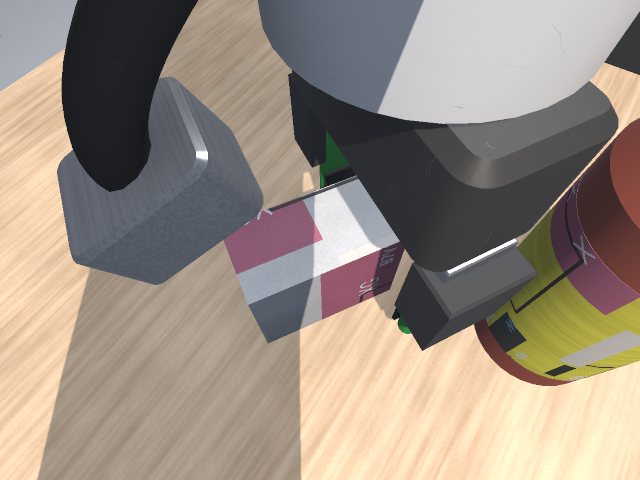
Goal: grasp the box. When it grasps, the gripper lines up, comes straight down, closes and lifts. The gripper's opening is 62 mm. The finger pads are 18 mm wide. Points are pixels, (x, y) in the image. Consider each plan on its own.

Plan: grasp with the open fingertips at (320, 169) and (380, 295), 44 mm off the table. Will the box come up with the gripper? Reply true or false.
true

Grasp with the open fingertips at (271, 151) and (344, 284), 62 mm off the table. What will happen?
The fingers miss it, and close on air.

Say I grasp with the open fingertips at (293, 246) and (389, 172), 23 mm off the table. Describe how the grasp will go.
A finger hits the box on the way in.

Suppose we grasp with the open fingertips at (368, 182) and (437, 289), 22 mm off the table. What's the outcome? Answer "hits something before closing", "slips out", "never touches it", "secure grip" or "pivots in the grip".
hits something before closing

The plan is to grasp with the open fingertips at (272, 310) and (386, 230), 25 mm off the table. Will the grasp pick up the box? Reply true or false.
false

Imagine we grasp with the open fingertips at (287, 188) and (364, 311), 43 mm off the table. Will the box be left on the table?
No

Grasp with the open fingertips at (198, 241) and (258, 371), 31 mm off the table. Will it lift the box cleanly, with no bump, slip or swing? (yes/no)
no

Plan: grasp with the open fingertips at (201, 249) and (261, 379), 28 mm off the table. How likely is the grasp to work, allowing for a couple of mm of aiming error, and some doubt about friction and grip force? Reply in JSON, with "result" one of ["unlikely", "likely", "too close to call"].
{"result": "too close to call"}
